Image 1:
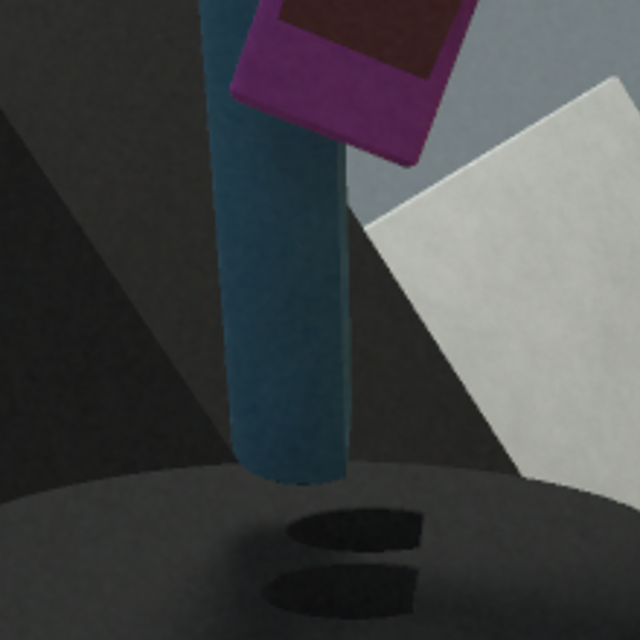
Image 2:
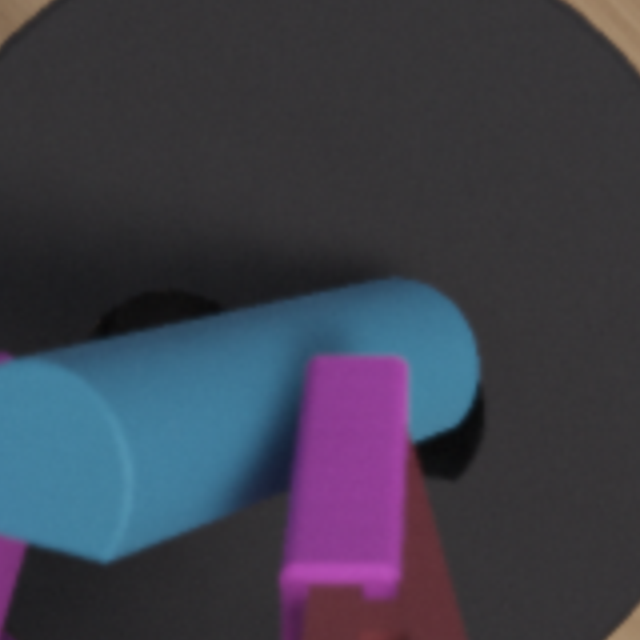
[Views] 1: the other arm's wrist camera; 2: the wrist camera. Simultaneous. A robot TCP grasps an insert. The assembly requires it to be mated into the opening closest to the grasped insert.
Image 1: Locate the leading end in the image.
[306, 443]
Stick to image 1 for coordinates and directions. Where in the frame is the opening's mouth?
[370, 528]
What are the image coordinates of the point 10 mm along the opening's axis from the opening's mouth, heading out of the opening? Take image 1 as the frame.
[369, 413]
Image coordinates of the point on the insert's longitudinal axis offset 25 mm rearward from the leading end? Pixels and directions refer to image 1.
[295, 172]
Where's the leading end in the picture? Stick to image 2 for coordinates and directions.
[399, 363]
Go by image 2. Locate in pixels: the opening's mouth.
[391, 414]
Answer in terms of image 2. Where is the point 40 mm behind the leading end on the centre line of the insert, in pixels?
[114, 450]
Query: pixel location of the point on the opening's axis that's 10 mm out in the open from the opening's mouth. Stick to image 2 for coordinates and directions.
[386, 442]
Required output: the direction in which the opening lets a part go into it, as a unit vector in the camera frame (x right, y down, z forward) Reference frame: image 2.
[-0.01, -0.09, 1.00]
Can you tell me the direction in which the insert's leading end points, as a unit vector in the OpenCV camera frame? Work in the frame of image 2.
[0.37, -0.04, 0.93]
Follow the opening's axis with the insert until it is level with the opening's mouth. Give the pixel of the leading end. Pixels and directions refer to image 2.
[402, 346]
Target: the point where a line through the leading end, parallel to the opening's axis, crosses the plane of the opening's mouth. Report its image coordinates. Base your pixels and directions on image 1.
[307, 527]
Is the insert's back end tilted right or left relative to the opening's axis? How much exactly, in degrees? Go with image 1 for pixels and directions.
Left, 1°
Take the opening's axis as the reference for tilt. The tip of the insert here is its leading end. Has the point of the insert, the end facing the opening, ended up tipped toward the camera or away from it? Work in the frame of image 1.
Away from it
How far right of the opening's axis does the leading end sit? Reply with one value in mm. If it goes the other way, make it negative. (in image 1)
-5
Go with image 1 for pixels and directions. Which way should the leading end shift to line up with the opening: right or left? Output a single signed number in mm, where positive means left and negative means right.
-5
